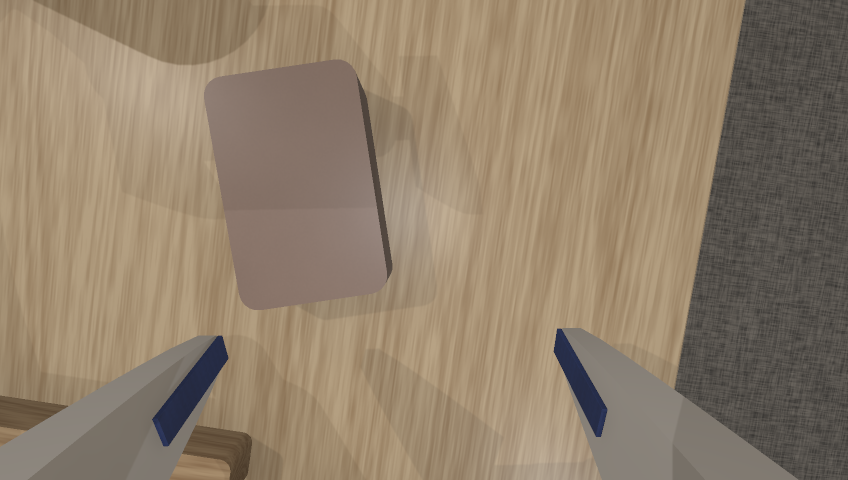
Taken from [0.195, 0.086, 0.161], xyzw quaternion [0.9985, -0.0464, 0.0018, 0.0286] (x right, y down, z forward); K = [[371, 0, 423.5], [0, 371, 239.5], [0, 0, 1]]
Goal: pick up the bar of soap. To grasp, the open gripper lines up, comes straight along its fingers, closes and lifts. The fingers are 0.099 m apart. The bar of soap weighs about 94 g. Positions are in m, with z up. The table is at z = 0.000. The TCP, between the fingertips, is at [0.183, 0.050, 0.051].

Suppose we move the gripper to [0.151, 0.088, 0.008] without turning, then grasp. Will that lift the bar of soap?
Yes

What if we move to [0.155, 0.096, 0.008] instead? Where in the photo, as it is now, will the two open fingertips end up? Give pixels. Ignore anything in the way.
[201, 205] and [442, 201]
